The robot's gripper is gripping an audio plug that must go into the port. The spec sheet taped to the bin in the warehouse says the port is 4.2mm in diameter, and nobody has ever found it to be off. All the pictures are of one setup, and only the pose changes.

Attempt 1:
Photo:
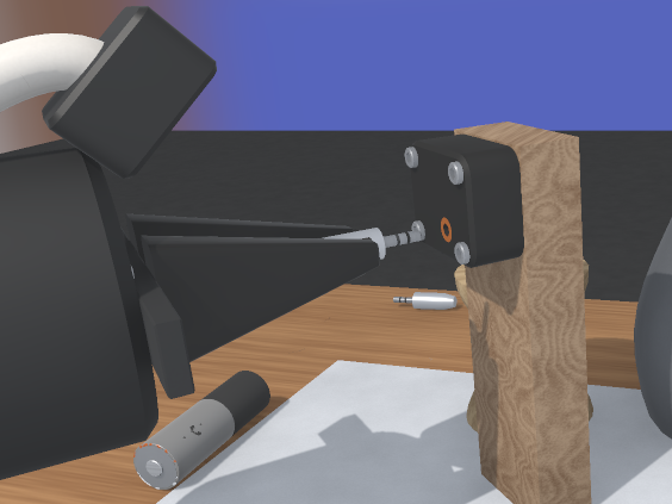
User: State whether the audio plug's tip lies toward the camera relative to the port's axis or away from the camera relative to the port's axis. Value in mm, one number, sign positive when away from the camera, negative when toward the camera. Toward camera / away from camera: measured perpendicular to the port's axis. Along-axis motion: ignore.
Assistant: 0

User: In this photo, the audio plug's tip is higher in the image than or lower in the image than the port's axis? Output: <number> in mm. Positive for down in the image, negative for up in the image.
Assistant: 0

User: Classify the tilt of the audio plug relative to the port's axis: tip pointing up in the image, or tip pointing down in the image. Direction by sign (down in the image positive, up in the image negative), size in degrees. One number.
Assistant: 0

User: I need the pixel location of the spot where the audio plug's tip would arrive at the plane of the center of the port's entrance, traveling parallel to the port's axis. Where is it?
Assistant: (446, 229)

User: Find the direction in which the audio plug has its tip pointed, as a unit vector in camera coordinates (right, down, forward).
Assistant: [0.87, -0.21, 0.45]

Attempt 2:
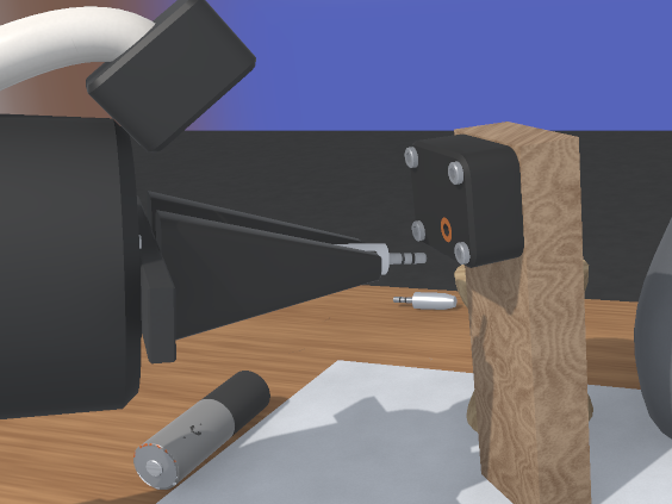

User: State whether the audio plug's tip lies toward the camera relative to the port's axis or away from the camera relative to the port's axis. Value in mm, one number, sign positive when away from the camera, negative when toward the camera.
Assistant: 6

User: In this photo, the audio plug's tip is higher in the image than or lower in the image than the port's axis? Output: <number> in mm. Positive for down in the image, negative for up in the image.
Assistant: 8

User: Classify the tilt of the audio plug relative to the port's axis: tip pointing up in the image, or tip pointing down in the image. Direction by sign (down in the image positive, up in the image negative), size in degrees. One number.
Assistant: 10

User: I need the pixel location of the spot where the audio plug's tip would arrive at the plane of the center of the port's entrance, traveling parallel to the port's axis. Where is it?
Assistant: (444, 254)

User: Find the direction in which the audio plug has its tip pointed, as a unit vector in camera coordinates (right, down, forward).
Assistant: [0.90, -0.03, 0.44]

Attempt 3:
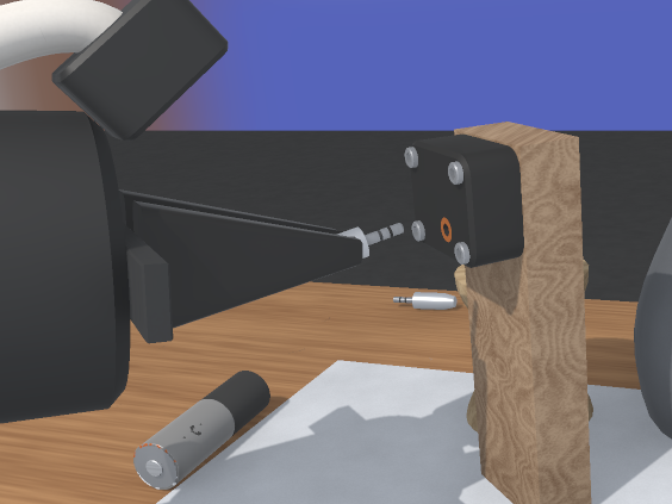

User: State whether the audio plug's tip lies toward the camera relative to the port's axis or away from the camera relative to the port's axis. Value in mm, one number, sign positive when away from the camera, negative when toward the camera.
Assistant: 7

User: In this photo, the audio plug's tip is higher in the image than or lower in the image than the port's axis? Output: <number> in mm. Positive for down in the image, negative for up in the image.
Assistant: -4

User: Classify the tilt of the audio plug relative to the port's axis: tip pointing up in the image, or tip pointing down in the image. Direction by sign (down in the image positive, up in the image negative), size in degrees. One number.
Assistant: -9

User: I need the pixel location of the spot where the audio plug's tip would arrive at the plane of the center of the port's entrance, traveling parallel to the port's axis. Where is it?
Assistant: (436, 220)

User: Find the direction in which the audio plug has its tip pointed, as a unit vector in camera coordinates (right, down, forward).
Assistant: [0.86, -0.36, 0.37]

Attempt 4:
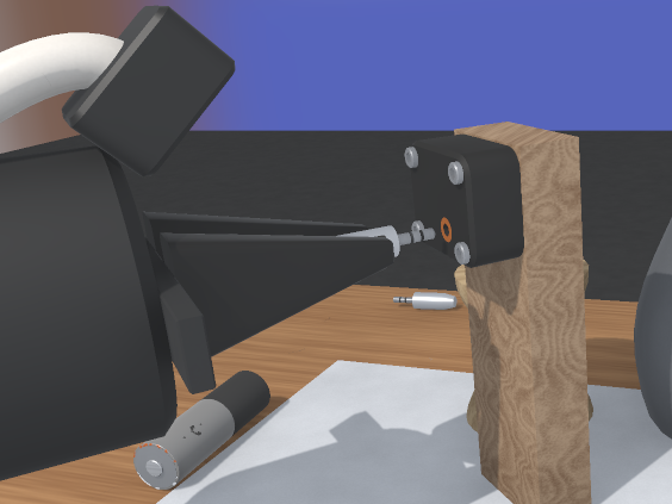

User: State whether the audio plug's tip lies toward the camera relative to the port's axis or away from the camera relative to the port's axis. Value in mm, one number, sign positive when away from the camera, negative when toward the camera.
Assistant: 0

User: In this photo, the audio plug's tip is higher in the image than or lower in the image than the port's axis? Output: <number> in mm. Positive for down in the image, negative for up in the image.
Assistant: 0

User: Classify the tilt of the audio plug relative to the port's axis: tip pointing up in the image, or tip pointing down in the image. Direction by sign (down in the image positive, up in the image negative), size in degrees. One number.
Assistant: 0

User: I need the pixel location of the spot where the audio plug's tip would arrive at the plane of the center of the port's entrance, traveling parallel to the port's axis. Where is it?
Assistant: (446, 230)

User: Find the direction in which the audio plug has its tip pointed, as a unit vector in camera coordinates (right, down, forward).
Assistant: [0.87, -0.21, 0.45]

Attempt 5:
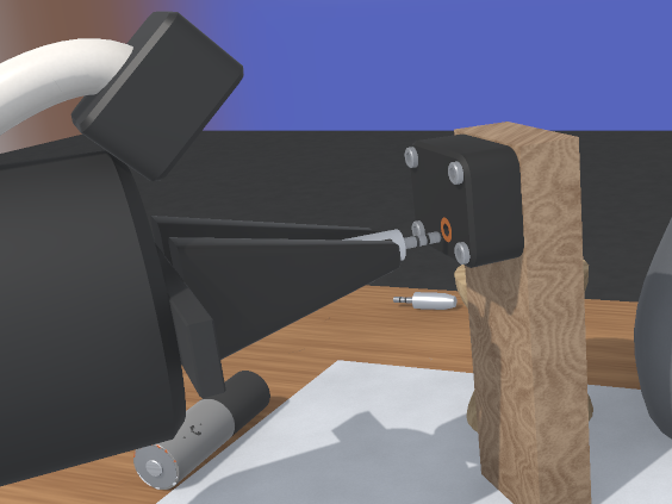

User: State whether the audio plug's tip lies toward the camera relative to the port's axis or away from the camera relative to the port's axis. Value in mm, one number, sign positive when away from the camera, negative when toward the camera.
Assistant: 1

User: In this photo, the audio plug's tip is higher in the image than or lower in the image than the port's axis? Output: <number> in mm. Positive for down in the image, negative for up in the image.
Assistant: 2

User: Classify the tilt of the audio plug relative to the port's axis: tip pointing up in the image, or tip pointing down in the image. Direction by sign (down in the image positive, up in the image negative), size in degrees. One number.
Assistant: 0

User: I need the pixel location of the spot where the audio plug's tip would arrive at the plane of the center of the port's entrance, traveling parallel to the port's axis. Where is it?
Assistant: (446, 235)

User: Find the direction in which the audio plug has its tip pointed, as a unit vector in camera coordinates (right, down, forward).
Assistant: [0.87, -0.21, 0.45]

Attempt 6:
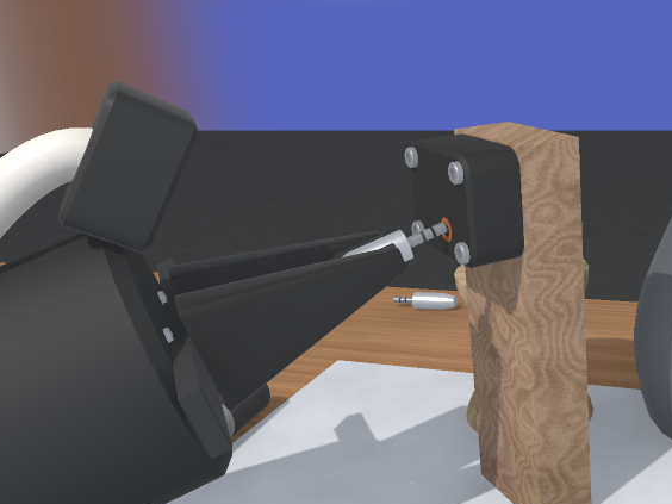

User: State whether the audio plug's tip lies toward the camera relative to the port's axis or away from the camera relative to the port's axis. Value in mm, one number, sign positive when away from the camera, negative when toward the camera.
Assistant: -2

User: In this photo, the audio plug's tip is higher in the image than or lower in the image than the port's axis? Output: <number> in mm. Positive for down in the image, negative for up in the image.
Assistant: -1

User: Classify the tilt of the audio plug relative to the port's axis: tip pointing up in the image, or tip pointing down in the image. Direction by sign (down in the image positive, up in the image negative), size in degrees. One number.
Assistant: -13

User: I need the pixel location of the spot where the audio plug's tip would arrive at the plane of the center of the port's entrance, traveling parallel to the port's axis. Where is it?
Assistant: (447, 225)

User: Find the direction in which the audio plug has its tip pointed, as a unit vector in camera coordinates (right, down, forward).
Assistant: [0.87, -0.42, 0.25]

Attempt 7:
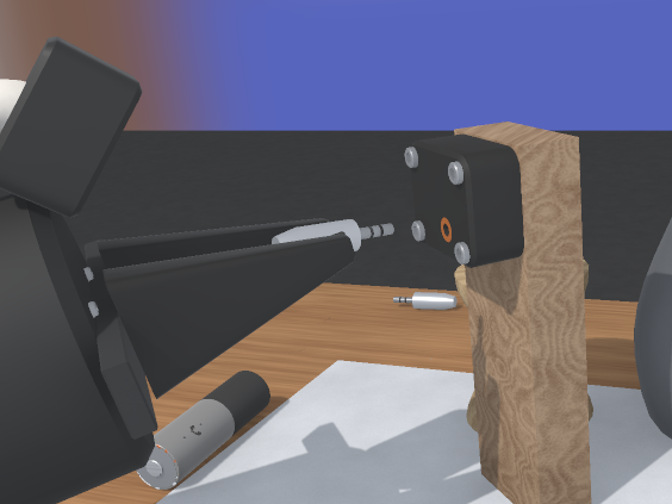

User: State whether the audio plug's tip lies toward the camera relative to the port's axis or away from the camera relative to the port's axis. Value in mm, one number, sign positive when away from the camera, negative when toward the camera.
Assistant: 1

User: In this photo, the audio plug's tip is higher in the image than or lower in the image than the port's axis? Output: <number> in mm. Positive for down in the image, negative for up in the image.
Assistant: -4

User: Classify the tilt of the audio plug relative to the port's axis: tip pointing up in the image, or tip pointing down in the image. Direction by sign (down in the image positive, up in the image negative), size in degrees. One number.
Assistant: 1

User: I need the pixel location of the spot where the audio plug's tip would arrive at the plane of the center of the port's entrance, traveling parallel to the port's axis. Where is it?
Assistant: (442, 218)

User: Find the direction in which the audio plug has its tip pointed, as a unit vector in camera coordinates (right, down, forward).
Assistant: [0.78, -0.18, 0.60]
